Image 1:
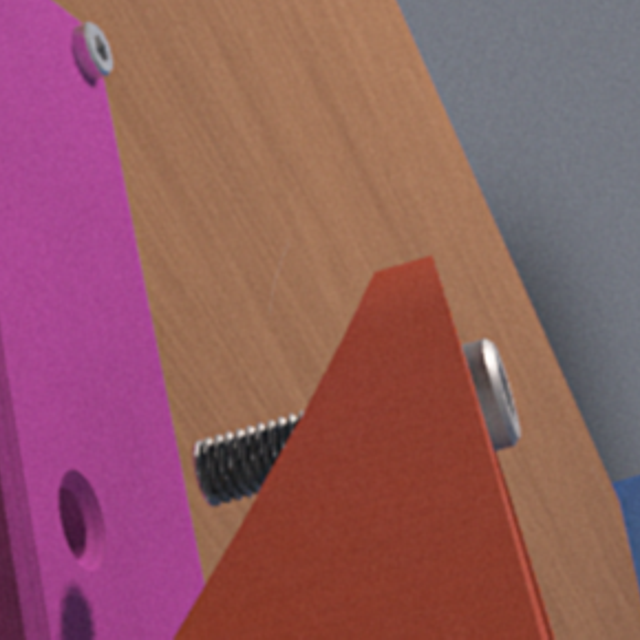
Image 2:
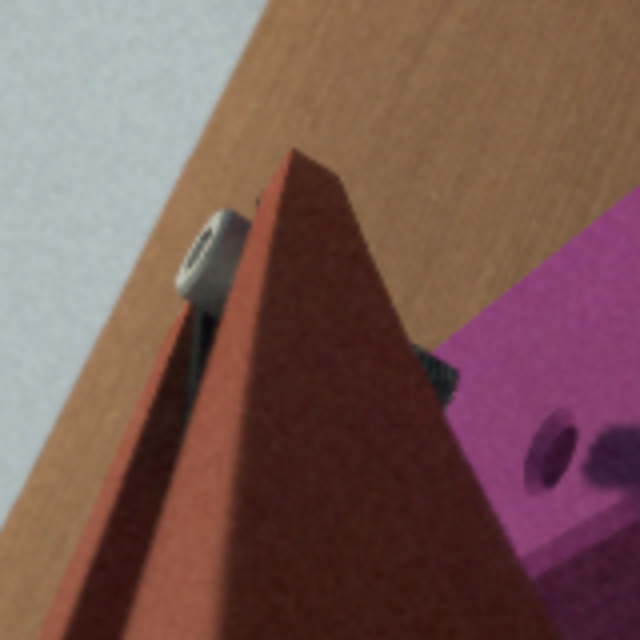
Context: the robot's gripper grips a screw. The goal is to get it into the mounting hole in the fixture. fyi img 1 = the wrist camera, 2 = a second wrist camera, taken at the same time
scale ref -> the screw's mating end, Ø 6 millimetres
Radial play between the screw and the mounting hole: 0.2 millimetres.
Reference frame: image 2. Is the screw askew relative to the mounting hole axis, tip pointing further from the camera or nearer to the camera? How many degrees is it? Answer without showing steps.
2° nearer
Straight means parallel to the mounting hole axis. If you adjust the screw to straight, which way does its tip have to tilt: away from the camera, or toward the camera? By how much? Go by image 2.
Away from the camera, 2 degrees
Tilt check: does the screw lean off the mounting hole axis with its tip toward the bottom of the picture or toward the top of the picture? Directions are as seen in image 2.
Down
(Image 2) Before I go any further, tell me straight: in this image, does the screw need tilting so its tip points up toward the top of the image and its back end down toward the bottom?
Yes
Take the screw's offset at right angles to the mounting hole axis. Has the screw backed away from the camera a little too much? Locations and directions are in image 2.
Yes
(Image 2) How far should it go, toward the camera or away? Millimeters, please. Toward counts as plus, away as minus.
+0.9 mm
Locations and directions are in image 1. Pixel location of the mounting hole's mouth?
[82, 519]
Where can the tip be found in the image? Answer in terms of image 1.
[204, 474]
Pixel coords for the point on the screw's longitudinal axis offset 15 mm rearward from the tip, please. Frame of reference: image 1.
[369, 428]
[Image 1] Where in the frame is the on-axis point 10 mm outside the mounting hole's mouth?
[187, 488]
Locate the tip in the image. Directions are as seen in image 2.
[442, 395]
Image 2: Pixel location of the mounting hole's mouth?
[550, 451]
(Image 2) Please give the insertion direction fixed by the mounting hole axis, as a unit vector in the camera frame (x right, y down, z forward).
[0.87, 0.48, 0.11]
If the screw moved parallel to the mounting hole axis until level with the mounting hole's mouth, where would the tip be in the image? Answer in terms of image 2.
[545, 450]
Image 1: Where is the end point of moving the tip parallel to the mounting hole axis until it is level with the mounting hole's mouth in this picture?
[83, 510]
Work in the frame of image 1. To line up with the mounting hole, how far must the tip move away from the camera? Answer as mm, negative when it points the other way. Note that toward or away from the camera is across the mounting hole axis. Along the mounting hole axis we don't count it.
-0.6
